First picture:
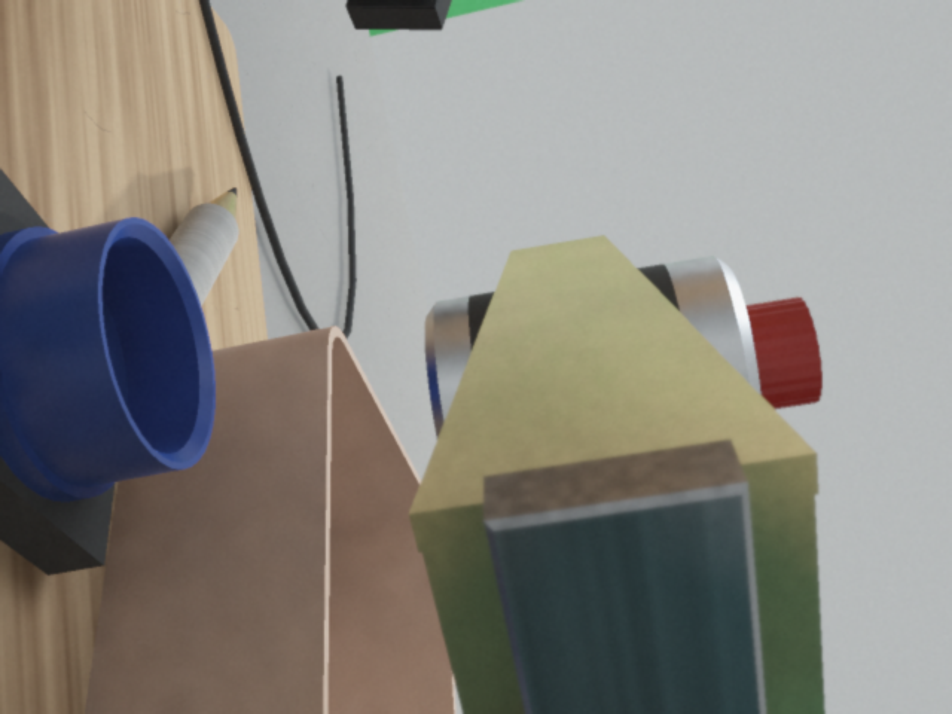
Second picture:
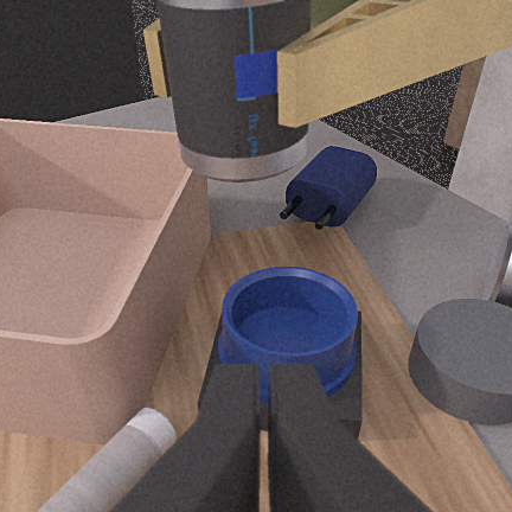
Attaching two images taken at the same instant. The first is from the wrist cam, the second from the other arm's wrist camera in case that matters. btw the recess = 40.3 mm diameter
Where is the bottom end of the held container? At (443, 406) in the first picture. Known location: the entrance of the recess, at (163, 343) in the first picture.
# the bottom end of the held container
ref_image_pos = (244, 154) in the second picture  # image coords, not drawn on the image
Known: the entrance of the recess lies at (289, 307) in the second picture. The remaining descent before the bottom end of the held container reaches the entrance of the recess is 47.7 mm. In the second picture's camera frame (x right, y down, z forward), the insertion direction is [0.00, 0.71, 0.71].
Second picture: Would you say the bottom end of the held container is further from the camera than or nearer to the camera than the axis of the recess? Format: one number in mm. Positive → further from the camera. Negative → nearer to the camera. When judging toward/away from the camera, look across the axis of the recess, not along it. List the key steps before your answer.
The second picture: leading end at (244, 154), recess at (289, 307)
The first picture: leading end at (443, 406), recess at (163, 343)
Let g be the gap along the axis, d the offset away from the second picture's camera, and s the offset to the right in the second picture
s ≈ -16.2 mm
In the second picture it looks 45.3 mm out along the axis: 0.76 g + 0.65 d + 0.04 s = 45.3
In the first picture it looks 45.8 mm out along the axis: 0.92 g - 0.22 d - 0.33 s = 45.8
Solving: g = 47.6 mm, d = 15.1 mm
Answer: 15.1

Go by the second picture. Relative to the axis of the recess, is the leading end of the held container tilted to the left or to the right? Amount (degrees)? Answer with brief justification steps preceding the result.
Leading end at (244, 154)
30 mm back along its center line: (237, 46)
If it were straight, that would be at (244, 46)
The difference has a component of 6.9 px to the left
At about 3.77 px/mm, that's 6.9 / 3.77 = 1.8 mm
Its rear end leans asin(1.8 / 30) = 3° that way, so its leading end points to the right
Answer: Right, 3°
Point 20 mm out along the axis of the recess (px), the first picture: (266, 322)
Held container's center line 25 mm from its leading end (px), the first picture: (579, 385)
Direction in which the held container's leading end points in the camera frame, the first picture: [-0.98, 0.16, 0.08]
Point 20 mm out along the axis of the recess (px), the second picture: (293, 259)
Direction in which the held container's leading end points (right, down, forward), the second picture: [0.06, 0.71, 0.70]
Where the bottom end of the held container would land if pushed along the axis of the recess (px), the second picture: (245, 278)
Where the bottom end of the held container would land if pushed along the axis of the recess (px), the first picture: (198, 452)

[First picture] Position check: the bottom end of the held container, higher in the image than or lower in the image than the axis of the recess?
Lower
